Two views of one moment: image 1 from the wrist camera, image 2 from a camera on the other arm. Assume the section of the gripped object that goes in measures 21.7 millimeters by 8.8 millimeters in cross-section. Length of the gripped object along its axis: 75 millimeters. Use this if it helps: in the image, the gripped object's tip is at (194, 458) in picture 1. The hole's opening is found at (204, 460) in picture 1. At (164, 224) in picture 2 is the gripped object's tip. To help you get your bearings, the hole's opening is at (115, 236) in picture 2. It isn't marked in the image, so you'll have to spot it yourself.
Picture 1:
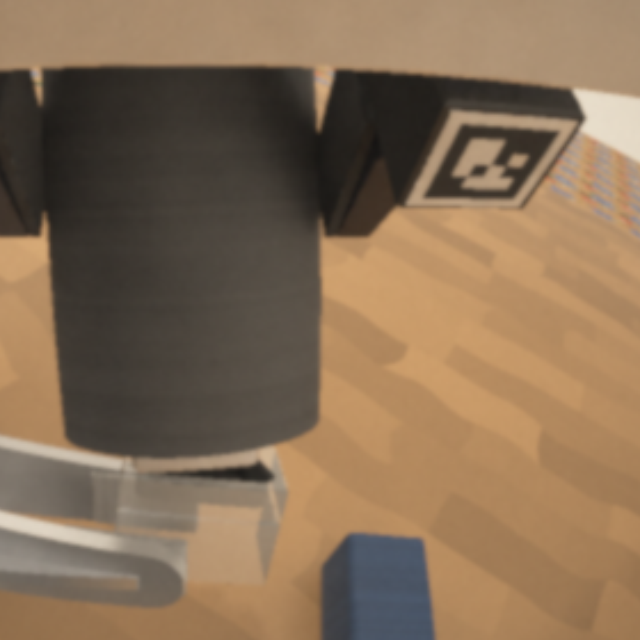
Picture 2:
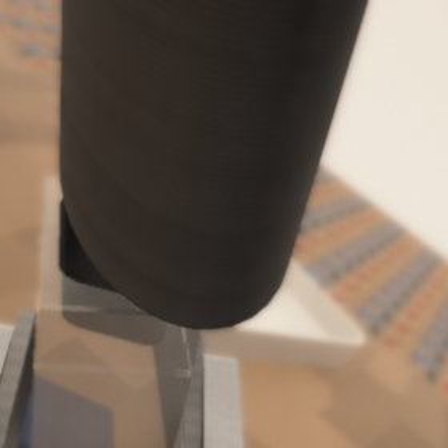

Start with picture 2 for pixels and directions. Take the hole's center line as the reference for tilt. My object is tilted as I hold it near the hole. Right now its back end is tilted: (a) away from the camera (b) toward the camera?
b
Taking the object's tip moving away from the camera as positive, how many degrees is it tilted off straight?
9.8°
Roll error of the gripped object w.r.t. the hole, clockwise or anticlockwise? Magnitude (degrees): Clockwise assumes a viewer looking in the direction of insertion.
Anticlockwise, 4.3 degrees
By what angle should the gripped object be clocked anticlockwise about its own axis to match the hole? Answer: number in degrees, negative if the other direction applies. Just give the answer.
-4.3
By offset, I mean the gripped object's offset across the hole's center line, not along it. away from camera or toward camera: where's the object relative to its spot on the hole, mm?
toward camera, 2 mm
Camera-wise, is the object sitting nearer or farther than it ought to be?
nearer
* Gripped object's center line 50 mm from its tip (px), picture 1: (183, 168)
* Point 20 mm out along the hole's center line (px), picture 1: (220, 362)
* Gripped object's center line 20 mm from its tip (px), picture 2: (189, 47)
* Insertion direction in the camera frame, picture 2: [-0.10, 0.77, 0.63]
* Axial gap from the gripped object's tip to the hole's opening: 3 mm
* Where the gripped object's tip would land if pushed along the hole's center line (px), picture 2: (160, 250)
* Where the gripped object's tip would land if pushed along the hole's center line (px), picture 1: (192, 473)
